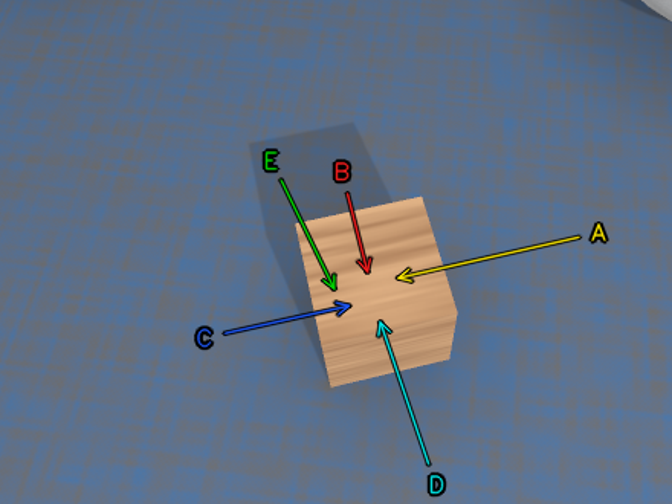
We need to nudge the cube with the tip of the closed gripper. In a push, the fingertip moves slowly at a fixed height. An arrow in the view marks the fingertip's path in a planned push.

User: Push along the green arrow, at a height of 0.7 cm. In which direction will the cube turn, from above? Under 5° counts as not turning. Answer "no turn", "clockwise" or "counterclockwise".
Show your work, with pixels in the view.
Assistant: The push goes from [281, 180] to [334, 288].
In the view, it goes mostly down.
The center of mass is at [375, 294]. Projected to the push's height, it's at [376, 309].
The push's line passes left of the center of mass.
Pushing down, left of the center of mass, turns it counterclockwise.
Answer: counterclockwise
